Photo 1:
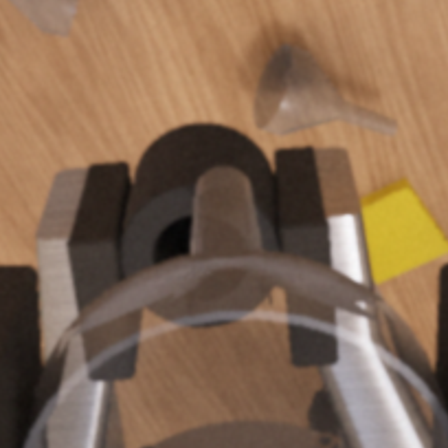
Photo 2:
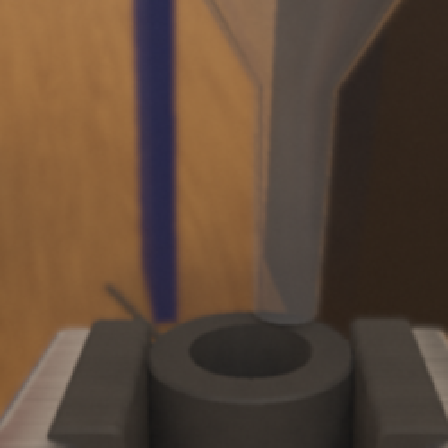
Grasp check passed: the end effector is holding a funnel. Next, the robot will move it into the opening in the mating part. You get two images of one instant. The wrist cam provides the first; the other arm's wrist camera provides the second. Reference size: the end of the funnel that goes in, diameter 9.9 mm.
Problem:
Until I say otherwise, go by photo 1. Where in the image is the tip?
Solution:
(223,192)
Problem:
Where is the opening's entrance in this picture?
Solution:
(200,258)
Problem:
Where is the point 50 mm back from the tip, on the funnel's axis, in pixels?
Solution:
(236,420)
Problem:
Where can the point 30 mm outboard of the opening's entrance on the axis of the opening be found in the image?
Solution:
(193,385)
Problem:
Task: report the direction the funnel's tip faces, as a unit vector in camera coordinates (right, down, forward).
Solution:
[-0.01, -0.32, 0.95]
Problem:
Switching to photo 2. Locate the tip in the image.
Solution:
(285,311)
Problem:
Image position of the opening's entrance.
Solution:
(250,349)
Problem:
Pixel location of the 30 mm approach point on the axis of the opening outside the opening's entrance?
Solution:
(250,87)
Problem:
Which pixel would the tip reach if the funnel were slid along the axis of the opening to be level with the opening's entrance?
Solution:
(285,313)
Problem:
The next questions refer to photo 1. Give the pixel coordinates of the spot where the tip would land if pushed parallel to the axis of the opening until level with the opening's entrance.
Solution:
(223,191)
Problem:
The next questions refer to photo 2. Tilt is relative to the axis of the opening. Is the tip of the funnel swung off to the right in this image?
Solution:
No.
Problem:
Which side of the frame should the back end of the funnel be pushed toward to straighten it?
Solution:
Left
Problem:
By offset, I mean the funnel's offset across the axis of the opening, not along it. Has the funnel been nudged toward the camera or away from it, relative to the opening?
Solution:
Away from it
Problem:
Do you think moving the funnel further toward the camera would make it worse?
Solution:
No
